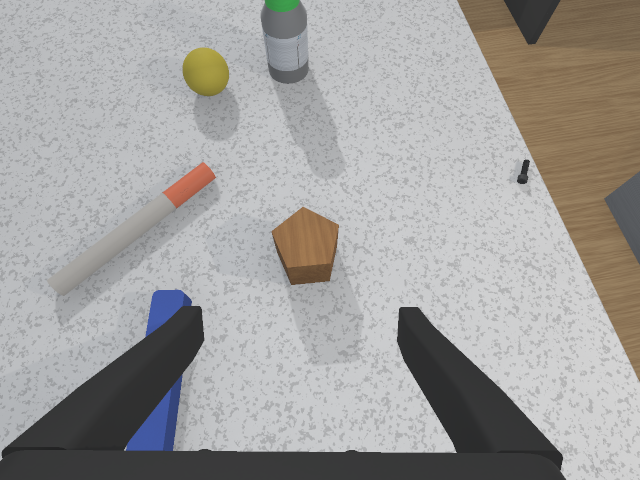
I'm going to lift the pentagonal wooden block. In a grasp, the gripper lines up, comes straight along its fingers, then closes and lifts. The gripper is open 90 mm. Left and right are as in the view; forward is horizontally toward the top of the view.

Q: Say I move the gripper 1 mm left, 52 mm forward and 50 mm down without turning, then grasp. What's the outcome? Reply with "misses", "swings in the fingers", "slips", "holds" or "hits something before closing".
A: misses

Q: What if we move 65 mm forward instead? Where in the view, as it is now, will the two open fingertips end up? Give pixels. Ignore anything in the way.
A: (217, 202) and (388, 202)

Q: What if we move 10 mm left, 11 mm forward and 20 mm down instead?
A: (197, 310) and (371, 311)

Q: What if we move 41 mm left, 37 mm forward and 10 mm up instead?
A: (121, 242) and (309, 243)

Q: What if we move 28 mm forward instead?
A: (209, 267) and (393, 268)

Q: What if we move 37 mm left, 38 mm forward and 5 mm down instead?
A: (142, 253) and (318, 254)

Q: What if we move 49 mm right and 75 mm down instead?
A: (311, 349) and (454, 349)

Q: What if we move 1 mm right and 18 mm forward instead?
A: (209, 286) and (396, 287)

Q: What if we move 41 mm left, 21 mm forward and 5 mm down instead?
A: (128, 284) and (309, 285)
